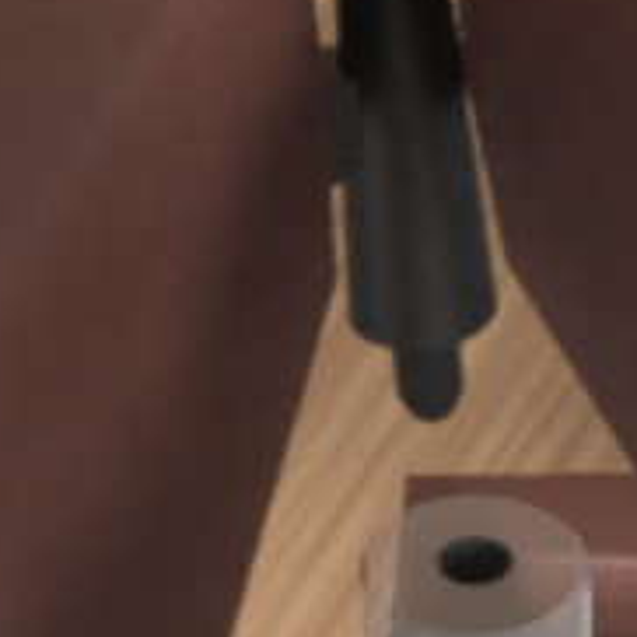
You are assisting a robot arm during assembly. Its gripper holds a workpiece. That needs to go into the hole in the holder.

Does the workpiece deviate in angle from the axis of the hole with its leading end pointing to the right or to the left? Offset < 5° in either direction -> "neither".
neither
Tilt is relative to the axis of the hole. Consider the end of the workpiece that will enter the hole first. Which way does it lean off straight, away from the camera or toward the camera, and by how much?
Away from the camera, 3°
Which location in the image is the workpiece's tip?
(431, 408)
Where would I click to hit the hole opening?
(474, 560)
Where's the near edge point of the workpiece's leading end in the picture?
(432, 422)
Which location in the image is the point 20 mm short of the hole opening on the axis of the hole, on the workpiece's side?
(467, 256)
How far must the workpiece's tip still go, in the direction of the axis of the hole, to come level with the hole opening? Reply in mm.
10.3 mm
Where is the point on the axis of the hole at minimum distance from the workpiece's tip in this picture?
(471, 406)
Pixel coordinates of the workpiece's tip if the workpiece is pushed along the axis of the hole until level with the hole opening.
(436, 563)
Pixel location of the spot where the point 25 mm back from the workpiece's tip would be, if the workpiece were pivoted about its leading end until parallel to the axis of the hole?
(421, 8)
